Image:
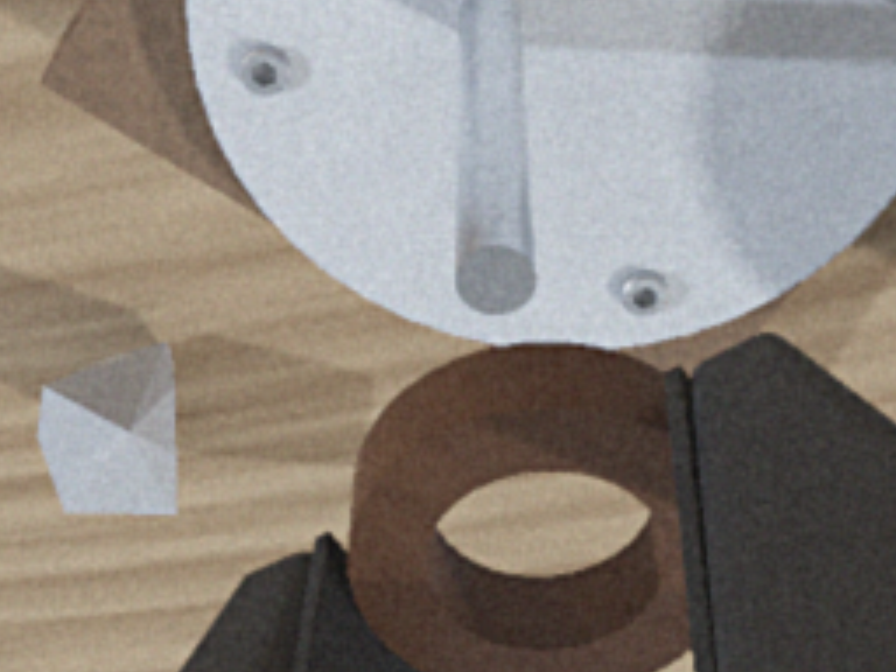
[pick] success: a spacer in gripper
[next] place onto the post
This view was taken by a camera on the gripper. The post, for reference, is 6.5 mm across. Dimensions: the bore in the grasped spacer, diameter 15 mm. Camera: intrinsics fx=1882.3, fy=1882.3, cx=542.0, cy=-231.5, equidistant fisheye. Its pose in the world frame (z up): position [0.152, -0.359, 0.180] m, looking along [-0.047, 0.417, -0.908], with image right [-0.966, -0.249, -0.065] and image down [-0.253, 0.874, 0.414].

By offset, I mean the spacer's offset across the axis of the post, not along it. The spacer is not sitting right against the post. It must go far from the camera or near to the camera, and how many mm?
Far from the camera, by 0.6 mm.

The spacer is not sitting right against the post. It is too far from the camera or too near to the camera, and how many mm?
Too near to the camera, by 0.6 mm.

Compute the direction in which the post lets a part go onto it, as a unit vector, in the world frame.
[0.06, 0.16, -0.98]

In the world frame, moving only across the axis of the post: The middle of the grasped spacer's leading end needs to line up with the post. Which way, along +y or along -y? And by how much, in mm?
1.3 mm +y

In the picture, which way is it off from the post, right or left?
right

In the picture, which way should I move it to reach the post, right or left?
left

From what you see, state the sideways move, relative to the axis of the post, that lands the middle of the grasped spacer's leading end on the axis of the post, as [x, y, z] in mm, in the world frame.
[2.3, 1.3, 0.4]

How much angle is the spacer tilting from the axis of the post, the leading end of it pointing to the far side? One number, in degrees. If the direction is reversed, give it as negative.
0

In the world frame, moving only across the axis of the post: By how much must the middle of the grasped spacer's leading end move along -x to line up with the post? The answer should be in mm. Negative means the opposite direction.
-2.3

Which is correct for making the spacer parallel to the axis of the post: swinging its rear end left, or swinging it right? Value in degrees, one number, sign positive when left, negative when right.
0

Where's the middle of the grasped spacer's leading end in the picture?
[541, 491]

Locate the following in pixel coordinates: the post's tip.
[495, 280]

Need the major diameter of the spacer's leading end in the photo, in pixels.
376

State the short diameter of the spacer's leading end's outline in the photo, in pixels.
287

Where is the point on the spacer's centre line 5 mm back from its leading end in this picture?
[544, 539]

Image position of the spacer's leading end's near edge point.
[536, 338]

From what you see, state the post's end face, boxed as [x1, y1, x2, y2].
[454, 245, 537, 315]

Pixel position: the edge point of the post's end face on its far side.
[497, 315]

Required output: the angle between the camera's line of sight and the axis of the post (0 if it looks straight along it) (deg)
32

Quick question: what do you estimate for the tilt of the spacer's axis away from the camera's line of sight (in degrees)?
39

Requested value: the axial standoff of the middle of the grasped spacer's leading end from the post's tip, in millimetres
27.7

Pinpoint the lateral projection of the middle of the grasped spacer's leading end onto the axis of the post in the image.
[501, 500]

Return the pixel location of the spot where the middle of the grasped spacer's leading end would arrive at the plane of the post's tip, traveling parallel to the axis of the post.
[529, 272]

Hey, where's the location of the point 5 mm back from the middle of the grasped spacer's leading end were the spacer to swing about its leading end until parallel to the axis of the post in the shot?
[544, 539]
